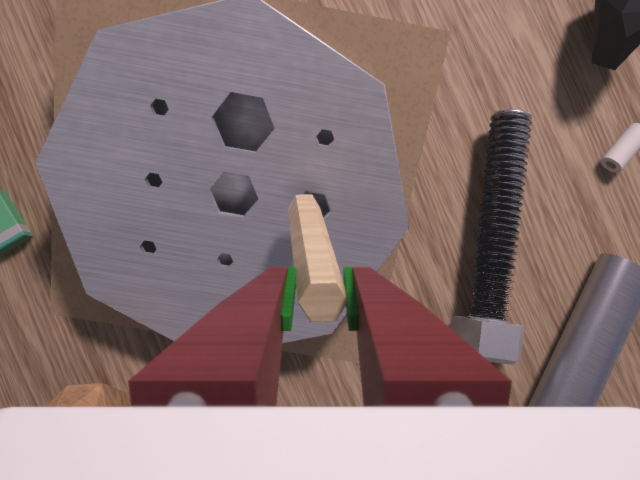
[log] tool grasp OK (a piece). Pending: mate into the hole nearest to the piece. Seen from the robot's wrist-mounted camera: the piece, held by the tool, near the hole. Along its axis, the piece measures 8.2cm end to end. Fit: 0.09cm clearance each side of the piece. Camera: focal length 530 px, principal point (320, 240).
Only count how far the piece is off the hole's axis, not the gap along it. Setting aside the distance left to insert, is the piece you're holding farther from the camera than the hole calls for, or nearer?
Nearer
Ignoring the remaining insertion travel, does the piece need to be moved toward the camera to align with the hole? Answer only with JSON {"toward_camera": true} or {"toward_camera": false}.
{"toward_camera": false}
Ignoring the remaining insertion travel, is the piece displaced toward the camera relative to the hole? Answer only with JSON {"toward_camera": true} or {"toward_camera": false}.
{"toward_camera": true}
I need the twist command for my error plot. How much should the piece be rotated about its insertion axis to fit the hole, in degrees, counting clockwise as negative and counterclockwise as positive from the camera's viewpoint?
-10°
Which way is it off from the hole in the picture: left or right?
Left
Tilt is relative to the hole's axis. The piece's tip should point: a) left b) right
b
